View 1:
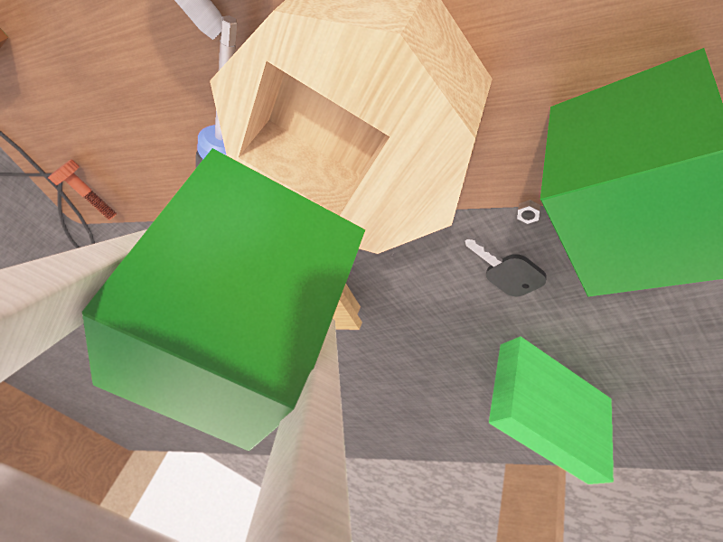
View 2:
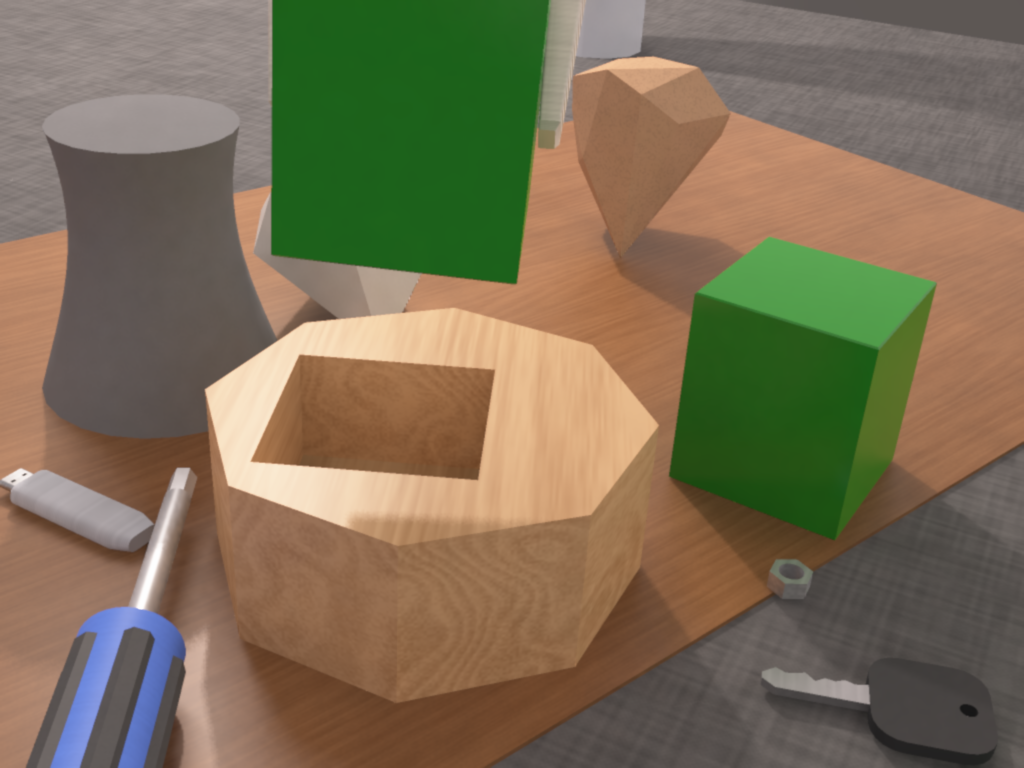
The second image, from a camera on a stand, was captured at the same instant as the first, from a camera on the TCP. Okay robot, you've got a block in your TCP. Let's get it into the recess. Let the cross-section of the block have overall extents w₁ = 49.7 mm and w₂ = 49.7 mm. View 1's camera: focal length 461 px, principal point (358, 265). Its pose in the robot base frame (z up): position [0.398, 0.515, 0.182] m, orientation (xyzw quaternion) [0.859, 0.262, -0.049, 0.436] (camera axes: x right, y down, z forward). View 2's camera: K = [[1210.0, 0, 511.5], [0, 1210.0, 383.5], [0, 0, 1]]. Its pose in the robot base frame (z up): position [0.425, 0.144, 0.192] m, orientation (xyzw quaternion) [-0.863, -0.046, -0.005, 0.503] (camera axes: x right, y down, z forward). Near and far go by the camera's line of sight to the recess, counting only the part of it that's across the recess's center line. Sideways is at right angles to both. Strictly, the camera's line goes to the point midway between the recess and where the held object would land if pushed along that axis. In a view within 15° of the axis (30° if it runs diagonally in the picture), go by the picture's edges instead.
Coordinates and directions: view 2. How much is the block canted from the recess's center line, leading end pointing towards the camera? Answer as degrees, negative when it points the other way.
0

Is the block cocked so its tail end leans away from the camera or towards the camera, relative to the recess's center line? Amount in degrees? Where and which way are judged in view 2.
0°

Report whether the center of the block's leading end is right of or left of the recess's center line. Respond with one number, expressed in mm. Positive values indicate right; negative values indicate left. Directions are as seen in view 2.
6.2

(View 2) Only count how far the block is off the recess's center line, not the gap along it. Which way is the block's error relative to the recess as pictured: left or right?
Right

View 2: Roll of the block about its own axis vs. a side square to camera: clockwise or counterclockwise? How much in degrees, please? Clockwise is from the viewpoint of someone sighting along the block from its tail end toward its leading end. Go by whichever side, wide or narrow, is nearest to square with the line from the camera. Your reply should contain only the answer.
clockwise, 6°

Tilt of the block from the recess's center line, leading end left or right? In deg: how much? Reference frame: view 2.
left, 3°

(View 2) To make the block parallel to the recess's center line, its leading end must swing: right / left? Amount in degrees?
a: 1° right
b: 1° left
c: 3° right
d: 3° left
c

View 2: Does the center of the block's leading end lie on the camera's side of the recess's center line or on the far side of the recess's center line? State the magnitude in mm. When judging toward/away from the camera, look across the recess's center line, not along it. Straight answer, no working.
far side, 0.5 mm
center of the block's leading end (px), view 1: (270, 235)
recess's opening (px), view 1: (307, 148)
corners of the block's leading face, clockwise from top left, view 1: (213, 146), (366, 228), (312, 300), (191, 240)
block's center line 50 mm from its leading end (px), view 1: (198, 366)
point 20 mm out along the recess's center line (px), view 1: (286, 178)
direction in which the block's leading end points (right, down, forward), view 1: [0.27, -0.74, 0.62]
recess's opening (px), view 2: (381, 412)
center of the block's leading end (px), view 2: (410, 225)
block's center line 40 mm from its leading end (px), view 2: (422, 41)
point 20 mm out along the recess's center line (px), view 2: (381, 337)
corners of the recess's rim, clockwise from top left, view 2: (299, 354), (495, 369), (478, 480), (250, 462)
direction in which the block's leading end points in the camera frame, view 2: [-0.10, 0.87, 0.48]
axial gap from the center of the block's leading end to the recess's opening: 47.4 mm
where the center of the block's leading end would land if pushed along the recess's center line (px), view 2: (408, 411)
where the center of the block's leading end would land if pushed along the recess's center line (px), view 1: (321, 153)
